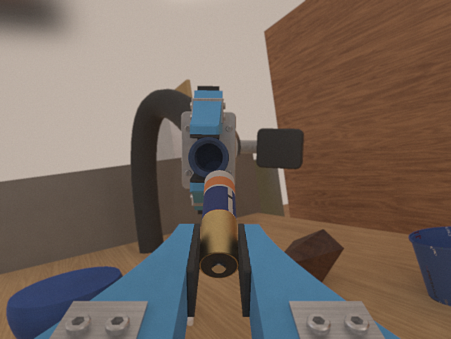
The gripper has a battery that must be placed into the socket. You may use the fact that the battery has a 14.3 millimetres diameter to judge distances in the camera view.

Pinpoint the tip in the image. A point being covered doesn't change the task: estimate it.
(219, 182)
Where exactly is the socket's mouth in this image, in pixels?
(208, 157)
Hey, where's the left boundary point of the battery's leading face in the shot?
(204, 182)
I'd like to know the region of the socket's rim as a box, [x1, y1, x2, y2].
[194, 143, 222, 171]
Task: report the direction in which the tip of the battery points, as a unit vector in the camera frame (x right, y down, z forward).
[-0.01, -0.56, 0.83]
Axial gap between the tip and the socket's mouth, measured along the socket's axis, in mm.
Can't tell exactly when looking along the axis: roughly 14 to 32 mm. A look from the side would settle it.
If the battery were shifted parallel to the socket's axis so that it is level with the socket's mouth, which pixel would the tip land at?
(219, 178)
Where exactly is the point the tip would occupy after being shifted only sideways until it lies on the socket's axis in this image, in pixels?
(207, 158)
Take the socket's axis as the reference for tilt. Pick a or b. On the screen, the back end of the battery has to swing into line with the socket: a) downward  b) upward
b
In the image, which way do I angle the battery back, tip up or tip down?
Tip down
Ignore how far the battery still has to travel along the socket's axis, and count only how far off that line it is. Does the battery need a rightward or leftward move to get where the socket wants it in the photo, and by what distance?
Leftward, 5.8 mm
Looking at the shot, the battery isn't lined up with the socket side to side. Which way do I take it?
Left
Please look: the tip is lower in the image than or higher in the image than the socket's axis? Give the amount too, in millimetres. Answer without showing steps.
lower, 11.2 mm
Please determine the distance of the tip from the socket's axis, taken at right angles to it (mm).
12.6 mm
